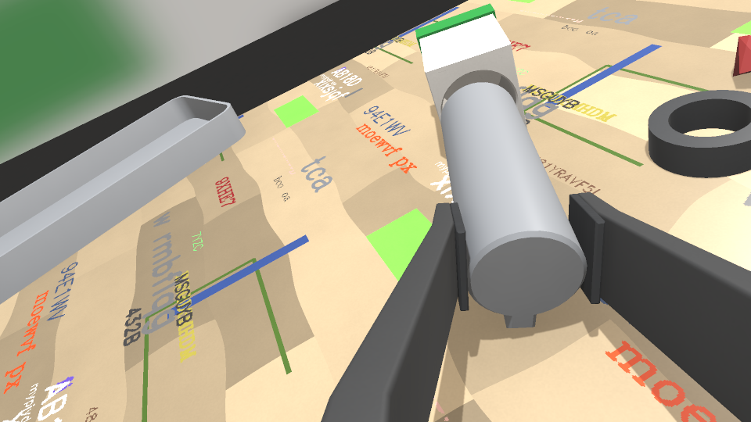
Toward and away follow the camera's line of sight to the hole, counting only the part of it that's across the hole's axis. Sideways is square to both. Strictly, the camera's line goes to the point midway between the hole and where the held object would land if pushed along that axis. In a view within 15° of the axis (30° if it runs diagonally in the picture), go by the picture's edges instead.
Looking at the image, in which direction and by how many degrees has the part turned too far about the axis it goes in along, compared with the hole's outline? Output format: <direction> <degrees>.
clockwise 13

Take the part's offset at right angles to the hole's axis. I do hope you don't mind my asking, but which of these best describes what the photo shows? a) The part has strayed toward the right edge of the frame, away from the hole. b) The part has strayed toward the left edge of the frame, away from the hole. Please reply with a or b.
b
